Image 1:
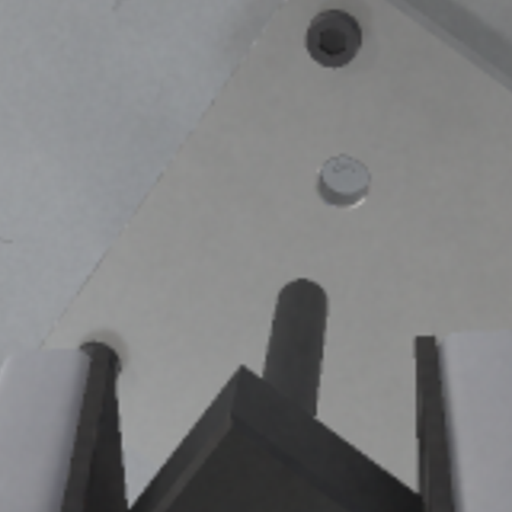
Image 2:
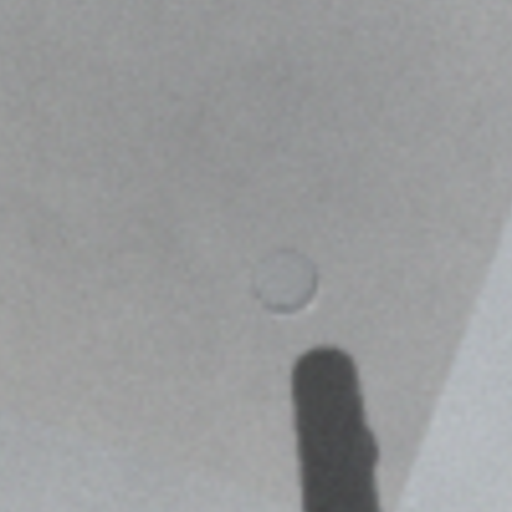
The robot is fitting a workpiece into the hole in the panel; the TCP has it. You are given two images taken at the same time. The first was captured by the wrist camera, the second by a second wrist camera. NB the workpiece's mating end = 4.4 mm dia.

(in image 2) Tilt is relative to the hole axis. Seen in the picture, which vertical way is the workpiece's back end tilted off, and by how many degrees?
Down, 9°

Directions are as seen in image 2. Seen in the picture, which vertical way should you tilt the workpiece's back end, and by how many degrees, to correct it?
Up, 9°

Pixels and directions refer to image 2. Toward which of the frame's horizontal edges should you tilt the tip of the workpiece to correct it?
Toward the bottom edge

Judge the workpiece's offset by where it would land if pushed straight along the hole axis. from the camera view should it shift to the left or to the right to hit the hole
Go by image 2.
to the left
